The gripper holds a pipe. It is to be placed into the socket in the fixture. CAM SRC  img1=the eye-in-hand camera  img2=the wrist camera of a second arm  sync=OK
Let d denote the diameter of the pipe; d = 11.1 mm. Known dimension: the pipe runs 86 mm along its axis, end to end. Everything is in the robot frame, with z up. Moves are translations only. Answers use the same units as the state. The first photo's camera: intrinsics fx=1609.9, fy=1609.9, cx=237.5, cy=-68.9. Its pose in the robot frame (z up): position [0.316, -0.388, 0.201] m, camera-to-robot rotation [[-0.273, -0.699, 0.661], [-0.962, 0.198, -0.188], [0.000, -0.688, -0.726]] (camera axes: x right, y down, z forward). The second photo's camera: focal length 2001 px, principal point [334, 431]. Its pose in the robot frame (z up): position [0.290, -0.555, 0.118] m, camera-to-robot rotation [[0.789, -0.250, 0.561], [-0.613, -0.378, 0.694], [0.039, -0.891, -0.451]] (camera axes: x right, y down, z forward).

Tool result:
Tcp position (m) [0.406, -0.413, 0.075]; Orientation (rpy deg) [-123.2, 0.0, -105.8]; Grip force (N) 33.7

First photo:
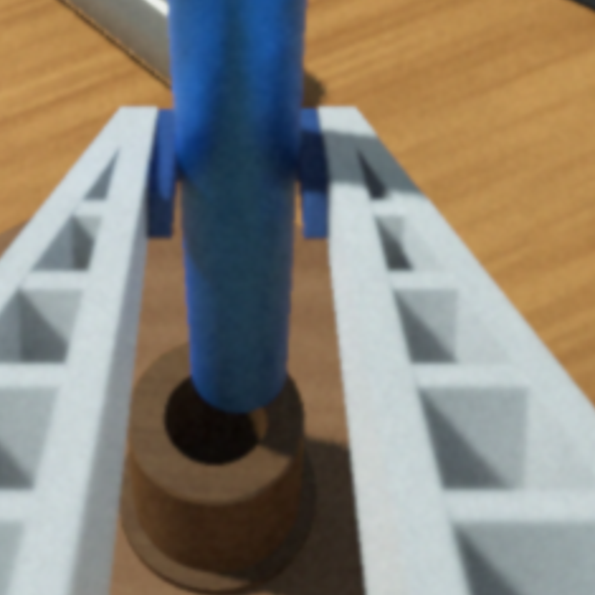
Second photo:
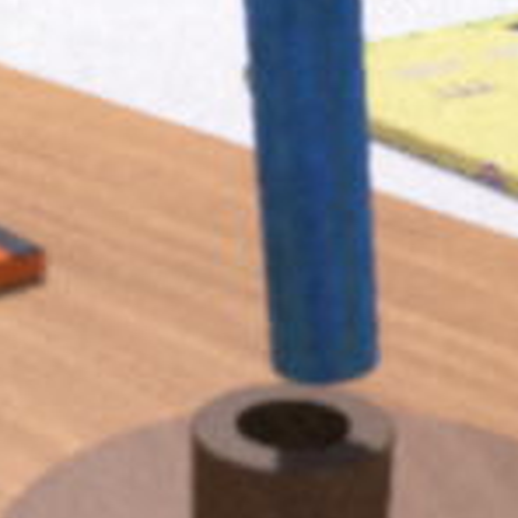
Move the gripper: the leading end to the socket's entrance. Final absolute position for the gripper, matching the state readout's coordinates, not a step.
[0.405, -0.410, 0.067]
